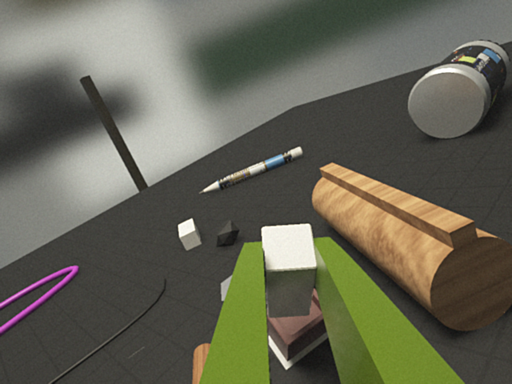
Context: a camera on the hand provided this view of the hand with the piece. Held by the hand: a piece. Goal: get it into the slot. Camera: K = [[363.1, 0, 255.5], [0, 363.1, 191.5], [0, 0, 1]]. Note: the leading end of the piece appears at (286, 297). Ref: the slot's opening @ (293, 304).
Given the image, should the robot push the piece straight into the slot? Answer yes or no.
No. Roll the piece 31.4° counterclockwise, as seen from its back end. Move the piece 2.6 mm right and 3.2 mm away from the camera. Then guide it straight in.
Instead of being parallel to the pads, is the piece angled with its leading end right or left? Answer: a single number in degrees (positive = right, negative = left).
-0.2
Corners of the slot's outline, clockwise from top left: (261, 299), (297, 275), (326, 309), (288, 337)
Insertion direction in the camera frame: [0.06, 0.64, 0.77]
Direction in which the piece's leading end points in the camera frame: [0.05, 0.63, 0.77]
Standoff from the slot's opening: 14.1 mm
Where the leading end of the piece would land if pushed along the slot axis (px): (286, 311)
